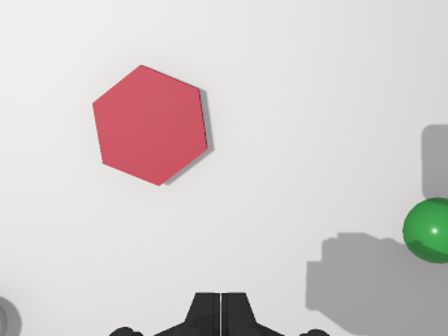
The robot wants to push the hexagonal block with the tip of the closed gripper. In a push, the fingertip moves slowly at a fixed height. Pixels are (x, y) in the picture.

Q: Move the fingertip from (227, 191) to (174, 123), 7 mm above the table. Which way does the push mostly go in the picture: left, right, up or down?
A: up

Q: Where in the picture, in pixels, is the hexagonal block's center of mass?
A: (151, 125)

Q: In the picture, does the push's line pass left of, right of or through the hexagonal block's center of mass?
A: Right of it

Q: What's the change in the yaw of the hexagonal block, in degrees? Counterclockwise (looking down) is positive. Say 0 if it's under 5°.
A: 26
